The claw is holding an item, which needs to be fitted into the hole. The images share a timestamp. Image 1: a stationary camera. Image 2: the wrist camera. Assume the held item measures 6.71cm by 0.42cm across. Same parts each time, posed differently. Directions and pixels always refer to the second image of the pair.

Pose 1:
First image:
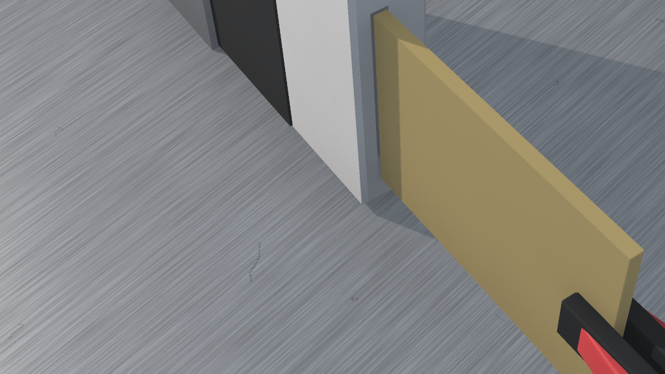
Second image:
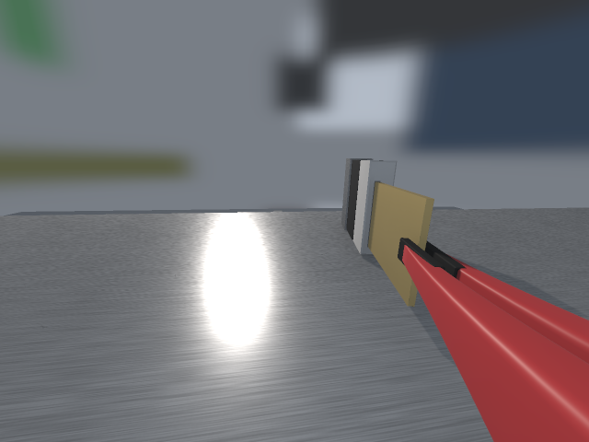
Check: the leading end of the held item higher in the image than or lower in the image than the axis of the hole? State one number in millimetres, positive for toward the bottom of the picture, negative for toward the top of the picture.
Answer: 0.0
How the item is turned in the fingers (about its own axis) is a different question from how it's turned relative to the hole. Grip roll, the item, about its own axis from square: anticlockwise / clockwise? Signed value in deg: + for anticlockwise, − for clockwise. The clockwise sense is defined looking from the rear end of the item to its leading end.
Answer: 0
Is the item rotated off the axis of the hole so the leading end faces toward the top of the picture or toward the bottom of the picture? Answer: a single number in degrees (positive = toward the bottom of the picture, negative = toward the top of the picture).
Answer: 0
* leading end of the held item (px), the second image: [373, 215]
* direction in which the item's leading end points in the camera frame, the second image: [0.07, -0.26, 0.96]

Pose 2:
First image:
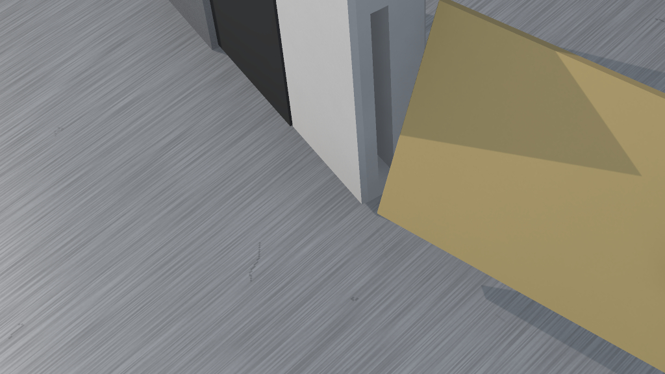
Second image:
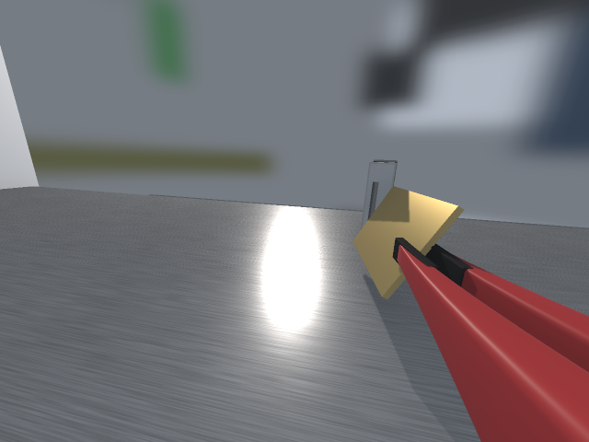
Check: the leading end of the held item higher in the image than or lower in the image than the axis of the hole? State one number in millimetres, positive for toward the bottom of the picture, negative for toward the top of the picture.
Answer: -1.7
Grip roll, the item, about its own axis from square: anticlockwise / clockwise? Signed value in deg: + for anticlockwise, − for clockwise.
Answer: -30
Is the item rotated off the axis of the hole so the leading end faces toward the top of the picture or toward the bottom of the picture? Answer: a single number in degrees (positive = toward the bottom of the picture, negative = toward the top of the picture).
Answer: 0
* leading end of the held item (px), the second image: [373, 215]
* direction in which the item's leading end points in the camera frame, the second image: [0.07, -0.26, 0.96]
